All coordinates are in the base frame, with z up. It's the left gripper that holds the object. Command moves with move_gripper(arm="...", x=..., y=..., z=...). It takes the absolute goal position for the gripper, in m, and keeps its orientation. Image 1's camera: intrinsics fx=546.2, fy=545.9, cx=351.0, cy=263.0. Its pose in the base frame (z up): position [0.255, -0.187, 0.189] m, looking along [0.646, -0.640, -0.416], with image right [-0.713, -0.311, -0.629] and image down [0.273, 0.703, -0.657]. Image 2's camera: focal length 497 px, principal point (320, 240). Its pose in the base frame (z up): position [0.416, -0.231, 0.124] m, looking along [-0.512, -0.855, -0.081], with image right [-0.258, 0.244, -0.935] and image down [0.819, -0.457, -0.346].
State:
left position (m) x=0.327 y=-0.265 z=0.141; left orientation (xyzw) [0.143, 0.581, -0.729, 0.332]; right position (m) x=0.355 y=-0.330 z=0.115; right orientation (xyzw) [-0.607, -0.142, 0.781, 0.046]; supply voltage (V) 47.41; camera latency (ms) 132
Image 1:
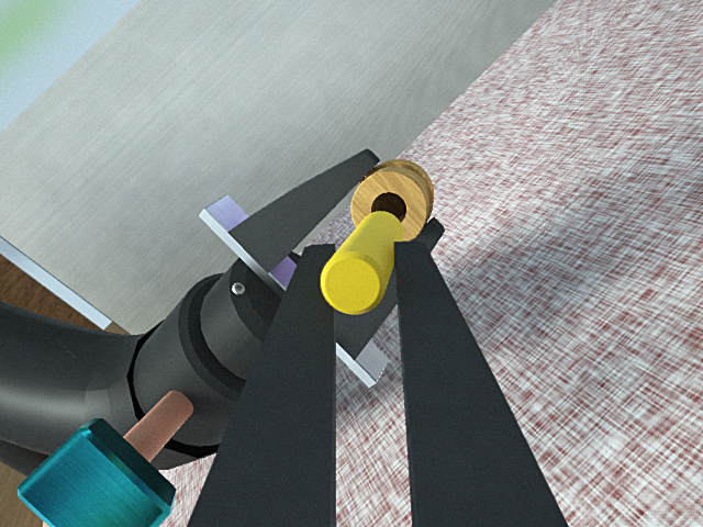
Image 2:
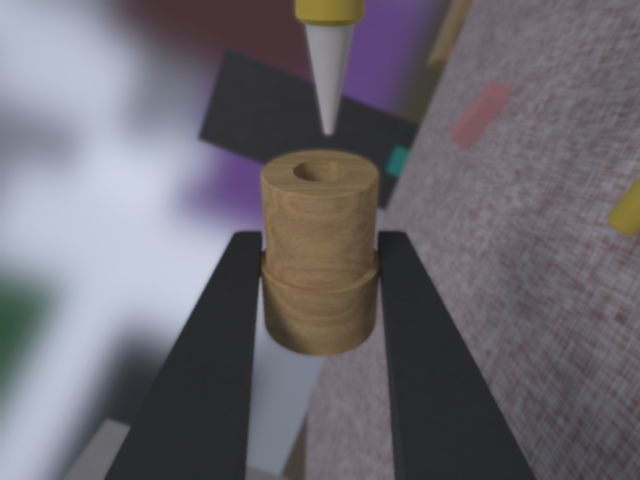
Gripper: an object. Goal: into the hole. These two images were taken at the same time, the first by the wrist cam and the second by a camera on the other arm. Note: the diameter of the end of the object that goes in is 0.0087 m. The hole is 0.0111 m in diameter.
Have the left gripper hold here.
move_gripper(arm="left", x=0.327, y=-0.265, z=0.141)
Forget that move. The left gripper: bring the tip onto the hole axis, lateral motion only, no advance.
move_gripper(arm="left", x=0.327, y=-0.266, z=0.143)
